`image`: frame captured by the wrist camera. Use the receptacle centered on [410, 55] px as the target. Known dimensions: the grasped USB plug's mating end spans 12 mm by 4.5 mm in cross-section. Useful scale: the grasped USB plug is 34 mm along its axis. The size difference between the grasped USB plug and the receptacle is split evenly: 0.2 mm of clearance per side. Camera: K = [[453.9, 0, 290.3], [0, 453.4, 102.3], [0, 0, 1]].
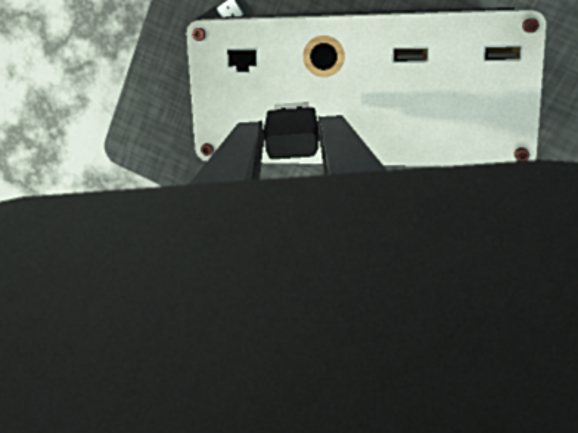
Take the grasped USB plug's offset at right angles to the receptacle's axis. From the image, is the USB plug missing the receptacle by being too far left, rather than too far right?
Yes
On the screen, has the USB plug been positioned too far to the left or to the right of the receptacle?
It has been positioned too far to the left.
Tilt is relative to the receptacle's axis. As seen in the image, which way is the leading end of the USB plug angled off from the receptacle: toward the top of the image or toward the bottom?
top
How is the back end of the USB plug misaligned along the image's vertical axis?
Tilted down
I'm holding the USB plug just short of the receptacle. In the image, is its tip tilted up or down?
Up
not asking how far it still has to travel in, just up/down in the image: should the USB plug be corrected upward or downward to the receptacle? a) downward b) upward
b
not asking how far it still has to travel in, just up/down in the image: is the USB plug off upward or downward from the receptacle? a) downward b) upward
a
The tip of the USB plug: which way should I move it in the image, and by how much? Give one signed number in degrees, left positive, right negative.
-9°
